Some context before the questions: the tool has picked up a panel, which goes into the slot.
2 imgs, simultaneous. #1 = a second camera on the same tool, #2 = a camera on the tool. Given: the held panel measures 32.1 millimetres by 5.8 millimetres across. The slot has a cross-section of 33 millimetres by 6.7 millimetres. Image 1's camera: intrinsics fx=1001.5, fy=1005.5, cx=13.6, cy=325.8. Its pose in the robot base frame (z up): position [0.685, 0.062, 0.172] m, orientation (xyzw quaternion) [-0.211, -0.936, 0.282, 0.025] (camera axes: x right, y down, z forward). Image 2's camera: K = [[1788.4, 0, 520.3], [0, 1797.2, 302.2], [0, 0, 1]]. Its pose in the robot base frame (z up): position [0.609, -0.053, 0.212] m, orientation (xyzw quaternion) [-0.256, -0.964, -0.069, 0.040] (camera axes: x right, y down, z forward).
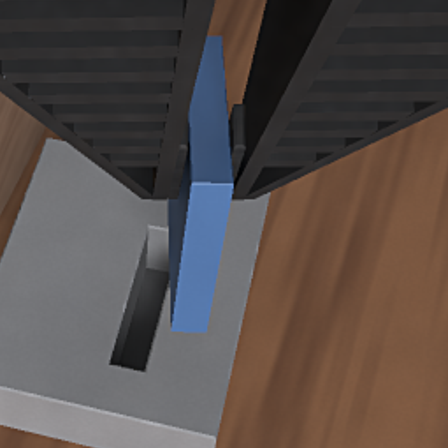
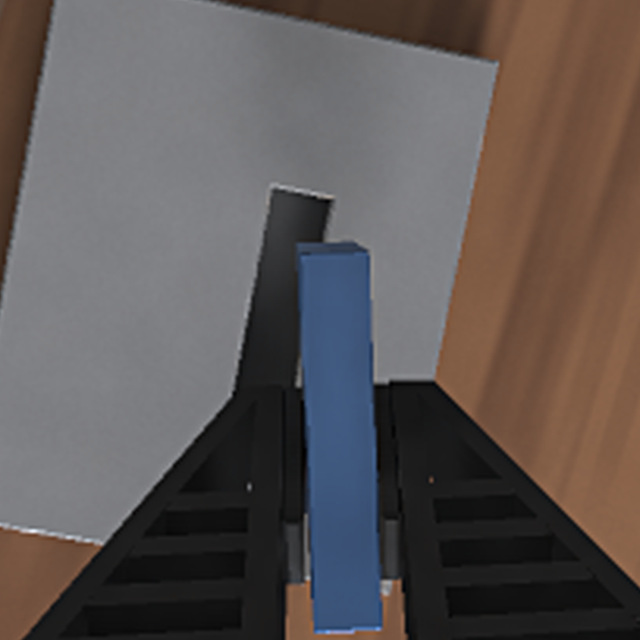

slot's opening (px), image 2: [274, 337]
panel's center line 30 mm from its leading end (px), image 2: [339, 434]
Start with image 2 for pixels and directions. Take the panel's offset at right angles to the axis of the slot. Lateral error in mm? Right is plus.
6 mm
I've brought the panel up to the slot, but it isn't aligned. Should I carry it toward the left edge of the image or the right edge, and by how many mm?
The left edge, 6 mm
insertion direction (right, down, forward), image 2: [-0.11, -0.11, 0.99]
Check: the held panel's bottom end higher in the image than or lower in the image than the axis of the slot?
lower
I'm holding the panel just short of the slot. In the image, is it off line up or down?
down
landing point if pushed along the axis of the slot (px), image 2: [329, 372]
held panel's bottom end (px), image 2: [330, 397]
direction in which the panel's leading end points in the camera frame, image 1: [0.05, 0.59, 0.81]
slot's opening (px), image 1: [146, 295]
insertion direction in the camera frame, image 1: [0.07, 0.54, 0.84]
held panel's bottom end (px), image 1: [185, 258]
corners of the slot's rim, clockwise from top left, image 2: [272, 187], [332, 199], [275, 484], [216, 474]
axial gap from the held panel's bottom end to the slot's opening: 18 mm
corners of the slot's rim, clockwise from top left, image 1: [148, 226], [181, 232], [144, 370], [109, 362]
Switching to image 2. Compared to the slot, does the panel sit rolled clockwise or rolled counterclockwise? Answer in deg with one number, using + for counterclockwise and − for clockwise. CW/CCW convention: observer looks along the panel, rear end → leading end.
+13
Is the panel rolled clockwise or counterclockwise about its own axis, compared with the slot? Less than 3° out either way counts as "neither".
counterclockwise
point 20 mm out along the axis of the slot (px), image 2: [269, 363]
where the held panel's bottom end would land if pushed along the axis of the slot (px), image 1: [178, 313]
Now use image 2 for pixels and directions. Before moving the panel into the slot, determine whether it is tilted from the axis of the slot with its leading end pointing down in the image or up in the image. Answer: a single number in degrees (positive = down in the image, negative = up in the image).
+3
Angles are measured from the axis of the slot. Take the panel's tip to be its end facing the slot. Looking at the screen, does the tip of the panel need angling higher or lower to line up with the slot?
Higher
